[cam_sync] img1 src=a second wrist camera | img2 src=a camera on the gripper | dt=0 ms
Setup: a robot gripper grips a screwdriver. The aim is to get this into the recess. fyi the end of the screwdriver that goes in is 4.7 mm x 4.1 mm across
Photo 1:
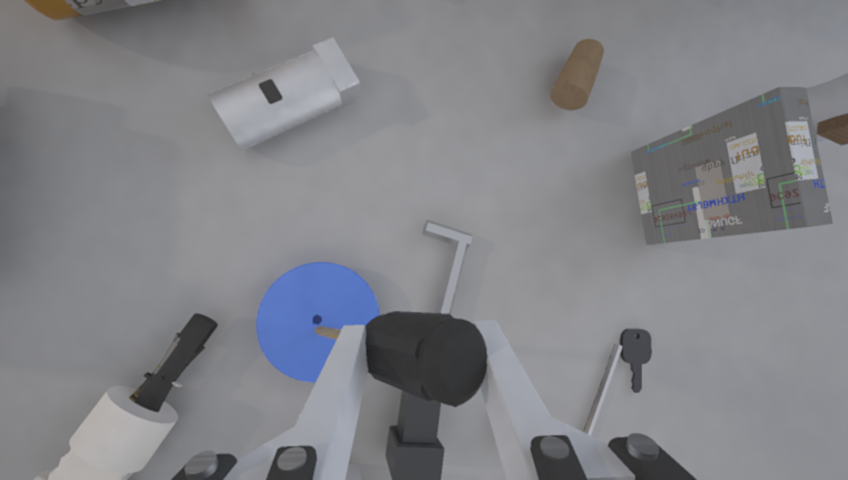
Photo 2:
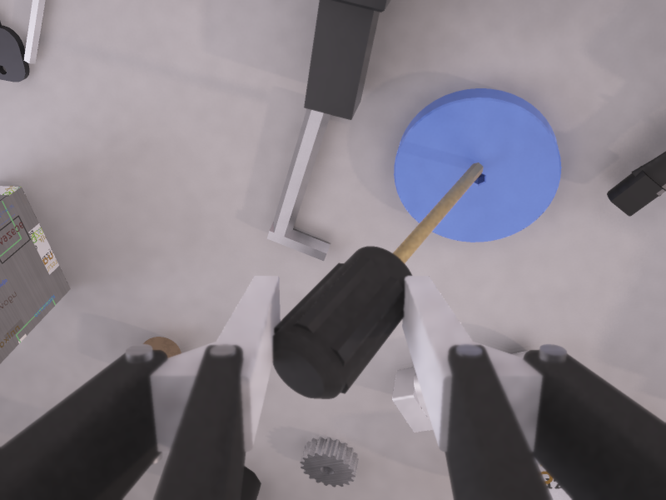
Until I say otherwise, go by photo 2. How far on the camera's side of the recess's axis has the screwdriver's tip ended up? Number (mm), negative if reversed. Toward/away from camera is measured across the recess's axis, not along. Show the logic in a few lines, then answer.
Leading end at [478, 167], recess at [478, 178]
Gap along the axis ≈ 0.8 mm
Pushed straight in, it lands at [478, 166]
Its miss has a component of 12.3 px toward the camera
Scale that way ≈ 2.37 px/mm
Offset = 12.3 / 2.37 = 5.2 mm
Answer: 5.2
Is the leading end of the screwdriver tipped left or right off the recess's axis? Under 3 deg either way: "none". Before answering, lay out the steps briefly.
Leading end at [478, 167]
50 mm back along its center line: [418, 236]
If it were straight, that would be at [475, 244]
The difference has a component of 57.9 px left
At about 3.31 px/mm, that's 57.9 / 3.31 = 17.5 mm
Its back end leans asin(17.5 / 50) = 20° that way, so its leading end points right
Answer: Right
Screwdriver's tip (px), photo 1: [318, 330]
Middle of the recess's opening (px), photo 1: [317, 320]
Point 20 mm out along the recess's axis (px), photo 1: [314, 325]
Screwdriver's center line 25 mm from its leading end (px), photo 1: [336, 334]
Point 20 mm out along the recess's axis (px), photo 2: [477, 206]
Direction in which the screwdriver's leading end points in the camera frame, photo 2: [0.55, -0.53, 0.65]
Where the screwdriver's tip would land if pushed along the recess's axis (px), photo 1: [319, 330]
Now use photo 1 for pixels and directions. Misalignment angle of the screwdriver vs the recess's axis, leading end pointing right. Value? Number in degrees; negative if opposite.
-20
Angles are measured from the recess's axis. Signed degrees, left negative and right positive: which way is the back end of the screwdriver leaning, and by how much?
+20°
